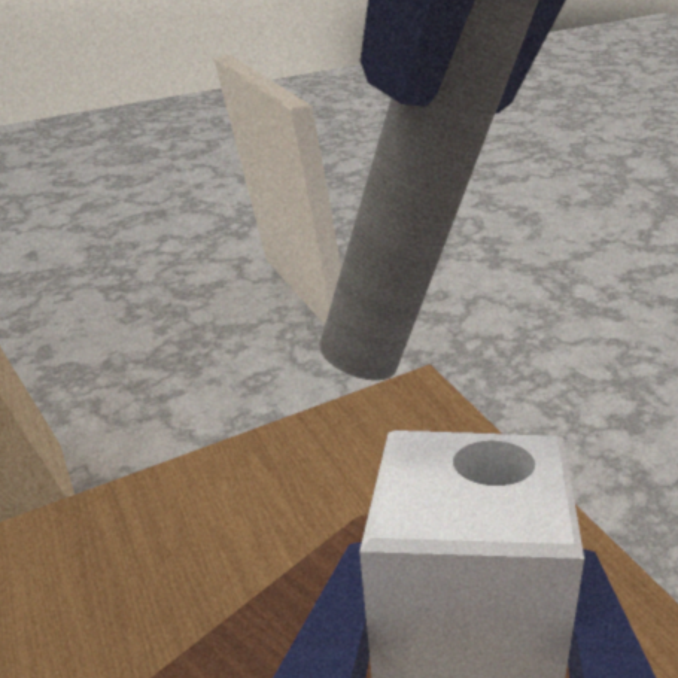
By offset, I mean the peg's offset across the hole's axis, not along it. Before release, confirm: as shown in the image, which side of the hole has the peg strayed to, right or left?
Left
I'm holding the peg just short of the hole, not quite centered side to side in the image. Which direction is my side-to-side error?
Leftward.
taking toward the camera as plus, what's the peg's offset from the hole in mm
-2 mm
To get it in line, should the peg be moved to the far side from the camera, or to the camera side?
To the camera side, 2 mm.
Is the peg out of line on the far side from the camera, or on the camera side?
On the far side from the camera, 2 mm.
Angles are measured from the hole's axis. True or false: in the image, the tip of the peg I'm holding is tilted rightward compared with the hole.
False
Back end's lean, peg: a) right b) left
a
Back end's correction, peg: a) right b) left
b
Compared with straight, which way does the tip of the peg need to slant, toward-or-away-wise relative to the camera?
Toward the camera
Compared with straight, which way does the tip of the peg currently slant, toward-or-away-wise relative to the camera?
Away from the camera
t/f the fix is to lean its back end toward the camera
false
